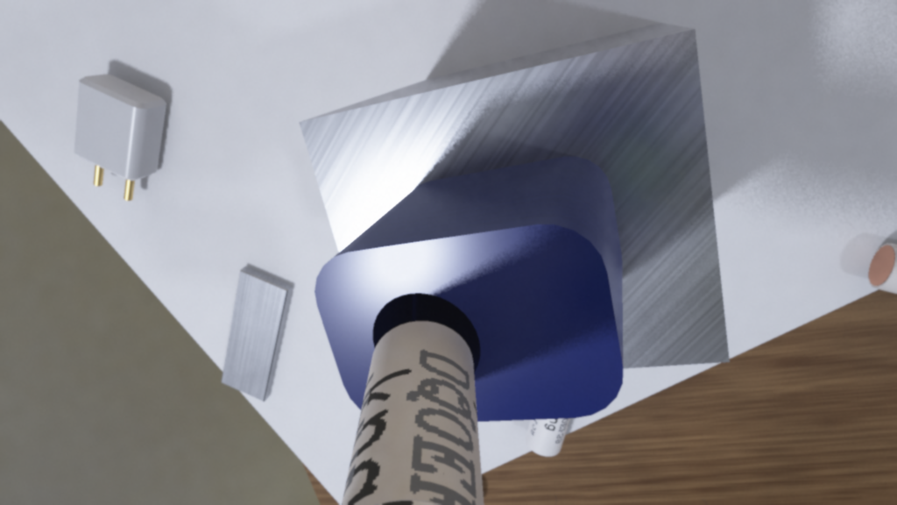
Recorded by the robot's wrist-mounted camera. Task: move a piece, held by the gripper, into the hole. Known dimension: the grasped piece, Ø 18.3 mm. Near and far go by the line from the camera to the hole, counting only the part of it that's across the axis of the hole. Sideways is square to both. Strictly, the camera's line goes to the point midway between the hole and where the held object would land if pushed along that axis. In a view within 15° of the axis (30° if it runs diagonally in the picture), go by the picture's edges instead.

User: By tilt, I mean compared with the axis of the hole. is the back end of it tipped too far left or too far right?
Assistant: right

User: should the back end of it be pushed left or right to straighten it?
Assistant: left

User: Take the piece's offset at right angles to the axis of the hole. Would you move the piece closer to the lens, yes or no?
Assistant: Yes

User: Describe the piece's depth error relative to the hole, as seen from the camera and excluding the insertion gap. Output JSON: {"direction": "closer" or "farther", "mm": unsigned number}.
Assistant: {"direction": "farther", "mm": 1}

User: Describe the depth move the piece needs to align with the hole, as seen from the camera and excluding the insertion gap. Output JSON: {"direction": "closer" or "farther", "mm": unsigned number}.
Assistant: {"direction": "closer", "mm": 1}

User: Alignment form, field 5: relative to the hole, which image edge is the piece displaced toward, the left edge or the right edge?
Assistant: Right edge

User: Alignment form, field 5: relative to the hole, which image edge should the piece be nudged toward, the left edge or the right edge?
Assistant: Left edge

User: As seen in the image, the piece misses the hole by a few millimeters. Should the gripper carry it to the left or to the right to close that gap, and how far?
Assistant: To the left, 1 mm
